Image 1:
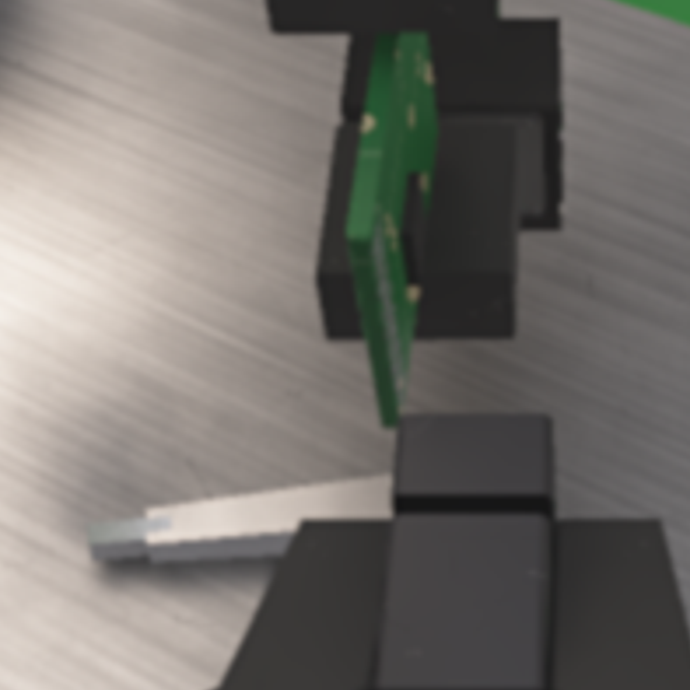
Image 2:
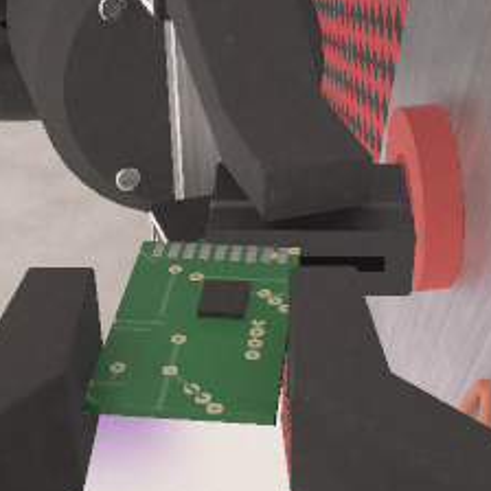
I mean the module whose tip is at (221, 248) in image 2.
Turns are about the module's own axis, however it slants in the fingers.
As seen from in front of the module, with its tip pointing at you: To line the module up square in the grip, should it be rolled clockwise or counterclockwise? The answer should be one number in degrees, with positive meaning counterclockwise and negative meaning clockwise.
0
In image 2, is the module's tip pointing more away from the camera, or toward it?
Away
